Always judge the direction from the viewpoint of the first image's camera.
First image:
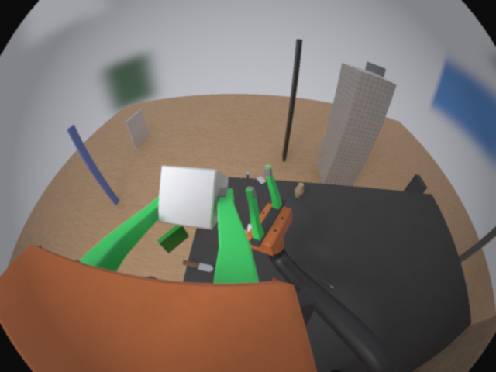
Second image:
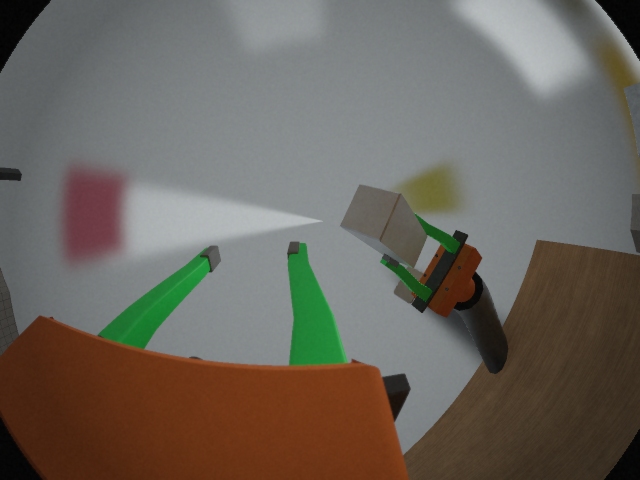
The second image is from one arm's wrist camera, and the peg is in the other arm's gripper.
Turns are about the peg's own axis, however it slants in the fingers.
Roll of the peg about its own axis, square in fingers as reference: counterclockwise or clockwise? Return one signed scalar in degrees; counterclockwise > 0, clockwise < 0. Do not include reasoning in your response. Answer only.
-8

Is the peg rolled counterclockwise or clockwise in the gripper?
Clockwise

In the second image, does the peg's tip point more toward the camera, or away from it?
Toward
